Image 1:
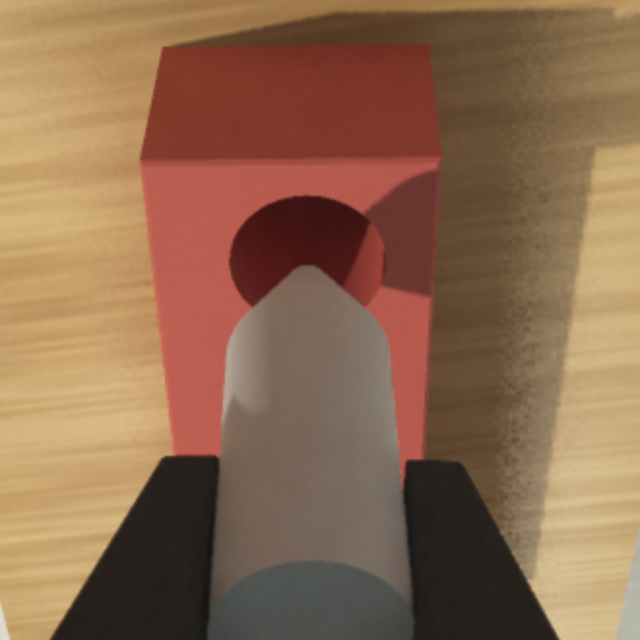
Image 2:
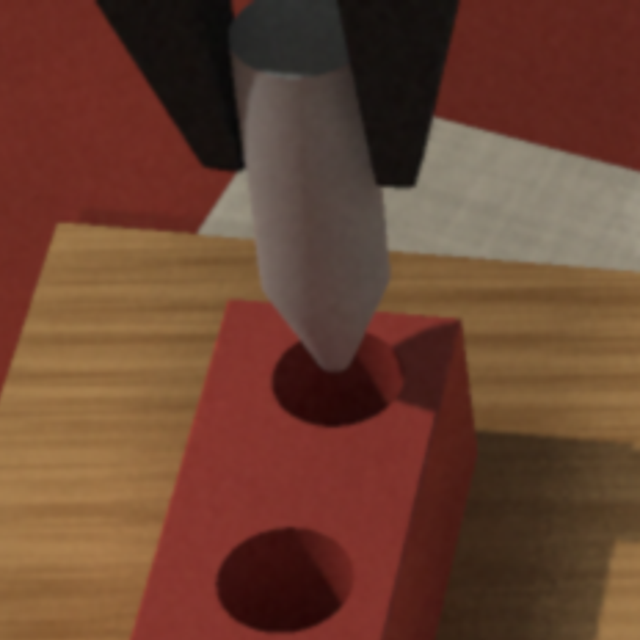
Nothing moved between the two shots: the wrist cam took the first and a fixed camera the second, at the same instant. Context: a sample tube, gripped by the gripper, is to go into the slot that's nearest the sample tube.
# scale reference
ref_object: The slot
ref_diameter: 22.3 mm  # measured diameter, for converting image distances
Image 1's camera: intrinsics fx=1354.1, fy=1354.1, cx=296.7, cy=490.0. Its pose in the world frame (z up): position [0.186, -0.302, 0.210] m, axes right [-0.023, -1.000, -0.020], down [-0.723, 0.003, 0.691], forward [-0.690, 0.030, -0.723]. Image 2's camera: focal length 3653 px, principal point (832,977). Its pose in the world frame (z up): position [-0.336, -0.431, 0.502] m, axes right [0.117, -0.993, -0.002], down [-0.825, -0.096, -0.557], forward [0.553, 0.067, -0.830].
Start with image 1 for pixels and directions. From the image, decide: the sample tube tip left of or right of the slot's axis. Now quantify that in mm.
0.0 mm
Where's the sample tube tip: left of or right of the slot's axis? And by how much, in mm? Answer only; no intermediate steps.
0.0 mm
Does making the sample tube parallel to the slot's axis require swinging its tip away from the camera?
no
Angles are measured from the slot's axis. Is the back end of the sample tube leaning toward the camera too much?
Yes
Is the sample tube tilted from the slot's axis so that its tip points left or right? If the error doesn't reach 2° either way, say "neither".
neither
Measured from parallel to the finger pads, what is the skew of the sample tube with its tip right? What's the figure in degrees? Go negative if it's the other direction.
-1
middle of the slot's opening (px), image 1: (307,264)
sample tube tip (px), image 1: (307,281)
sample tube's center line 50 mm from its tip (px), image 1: (310,520)
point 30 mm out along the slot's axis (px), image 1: (304,400)
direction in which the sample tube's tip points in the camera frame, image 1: [0.00, -0.65, 0.76]
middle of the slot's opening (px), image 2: (337,377)
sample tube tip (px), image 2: (335,360)
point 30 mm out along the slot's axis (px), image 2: (316,248)
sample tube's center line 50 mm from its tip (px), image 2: (308,124)
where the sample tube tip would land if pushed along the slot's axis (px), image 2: (337,378)
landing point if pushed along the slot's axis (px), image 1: (307,264)
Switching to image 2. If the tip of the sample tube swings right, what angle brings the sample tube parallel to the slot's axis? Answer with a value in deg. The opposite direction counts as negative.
2
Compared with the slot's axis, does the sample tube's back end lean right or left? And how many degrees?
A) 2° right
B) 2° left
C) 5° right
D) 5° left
A
